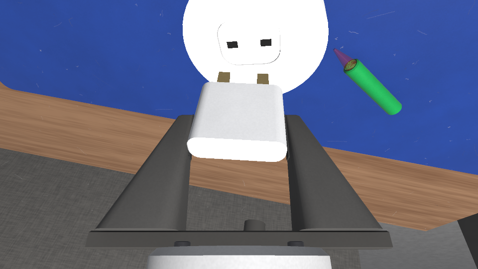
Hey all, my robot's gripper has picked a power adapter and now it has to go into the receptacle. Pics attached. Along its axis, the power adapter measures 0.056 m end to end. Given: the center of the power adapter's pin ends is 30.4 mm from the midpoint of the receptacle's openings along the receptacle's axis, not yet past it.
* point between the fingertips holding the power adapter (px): (238, 116)
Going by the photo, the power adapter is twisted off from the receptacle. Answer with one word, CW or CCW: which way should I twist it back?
CCW
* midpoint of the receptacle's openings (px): (248, 43)
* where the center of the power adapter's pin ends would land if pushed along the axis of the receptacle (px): (249, 45)
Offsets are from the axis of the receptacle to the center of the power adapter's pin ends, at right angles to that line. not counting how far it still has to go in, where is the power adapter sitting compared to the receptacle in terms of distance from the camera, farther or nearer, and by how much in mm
farther, 1.3 mm
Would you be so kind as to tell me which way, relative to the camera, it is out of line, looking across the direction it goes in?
Away from the camera
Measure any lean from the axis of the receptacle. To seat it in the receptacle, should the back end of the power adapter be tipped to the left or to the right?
left
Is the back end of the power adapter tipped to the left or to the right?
right
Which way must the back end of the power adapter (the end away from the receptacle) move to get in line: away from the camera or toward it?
Away from the camera
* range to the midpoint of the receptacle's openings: 16.8 cm
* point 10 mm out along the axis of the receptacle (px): (247, 52)
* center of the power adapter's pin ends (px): (243, 75)
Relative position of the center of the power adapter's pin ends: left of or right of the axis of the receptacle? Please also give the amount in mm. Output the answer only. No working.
right, 0.4 mm
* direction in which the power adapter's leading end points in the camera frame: [0.07, -0.74, 0.67]
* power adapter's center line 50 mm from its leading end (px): (237, 140)
